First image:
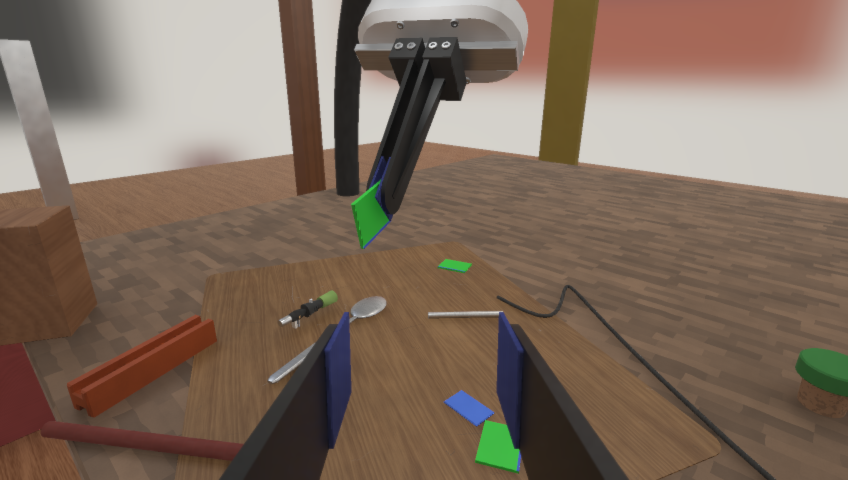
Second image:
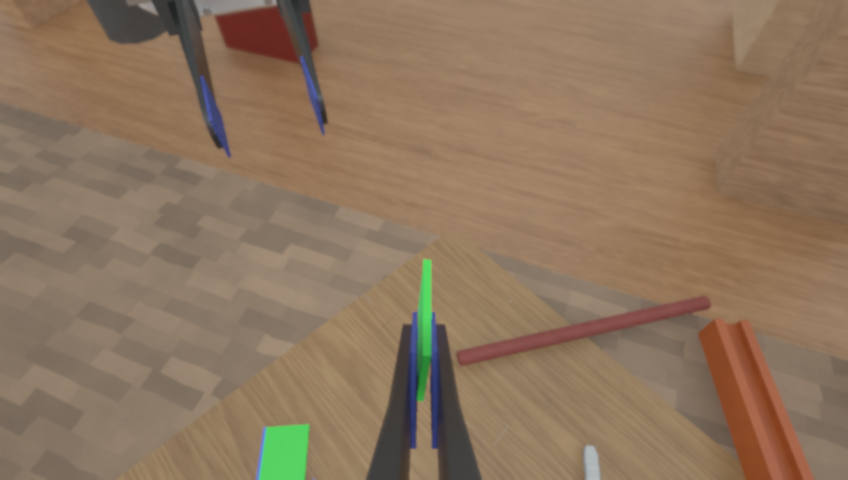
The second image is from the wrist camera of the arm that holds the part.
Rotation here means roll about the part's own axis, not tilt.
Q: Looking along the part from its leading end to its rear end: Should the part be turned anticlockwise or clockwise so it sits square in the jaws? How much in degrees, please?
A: clockwise, 4.5 deg
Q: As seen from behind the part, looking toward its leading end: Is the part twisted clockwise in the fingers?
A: yes
